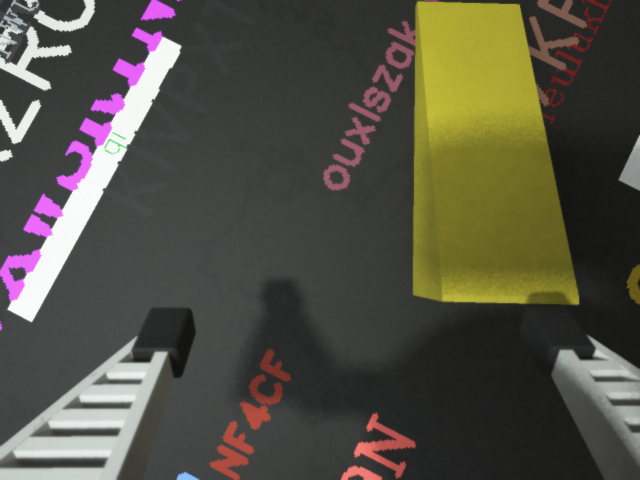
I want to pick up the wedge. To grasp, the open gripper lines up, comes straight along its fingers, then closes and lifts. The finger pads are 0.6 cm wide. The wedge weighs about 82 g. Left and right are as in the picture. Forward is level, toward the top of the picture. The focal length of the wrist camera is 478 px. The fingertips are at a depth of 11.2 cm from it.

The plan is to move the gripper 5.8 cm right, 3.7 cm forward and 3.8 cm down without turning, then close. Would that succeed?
Yes

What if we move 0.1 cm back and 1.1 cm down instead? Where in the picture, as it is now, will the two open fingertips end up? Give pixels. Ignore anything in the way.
[205, 319] and [502, 318]

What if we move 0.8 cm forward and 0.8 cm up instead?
[186, 287] and [535, 285]

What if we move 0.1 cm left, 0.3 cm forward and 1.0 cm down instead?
[199, 303] and [499, 302]

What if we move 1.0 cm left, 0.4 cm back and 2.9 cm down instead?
[184, 323] and [446, 322]

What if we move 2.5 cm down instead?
[216, 312] and [484, 311]
